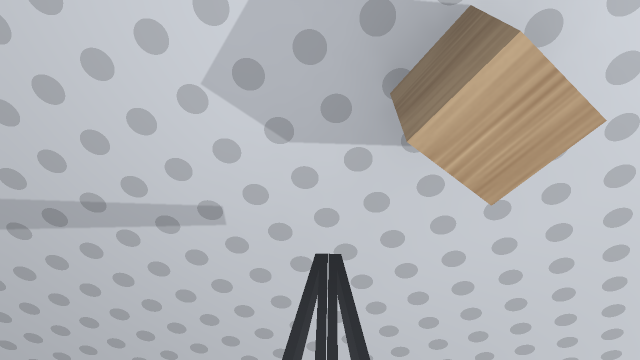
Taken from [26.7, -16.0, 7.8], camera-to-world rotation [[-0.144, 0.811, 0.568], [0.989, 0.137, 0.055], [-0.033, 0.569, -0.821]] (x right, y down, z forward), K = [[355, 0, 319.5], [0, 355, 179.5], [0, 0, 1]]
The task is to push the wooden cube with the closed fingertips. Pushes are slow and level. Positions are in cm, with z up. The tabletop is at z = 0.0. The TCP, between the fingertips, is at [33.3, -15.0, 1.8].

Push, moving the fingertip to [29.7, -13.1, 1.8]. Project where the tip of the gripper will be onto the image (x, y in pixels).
[455, 150]

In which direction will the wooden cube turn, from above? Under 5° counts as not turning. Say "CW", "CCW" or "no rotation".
no rotation

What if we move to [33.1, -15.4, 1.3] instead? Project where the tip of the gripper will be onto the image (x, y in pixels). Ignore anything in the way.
[313, 242]
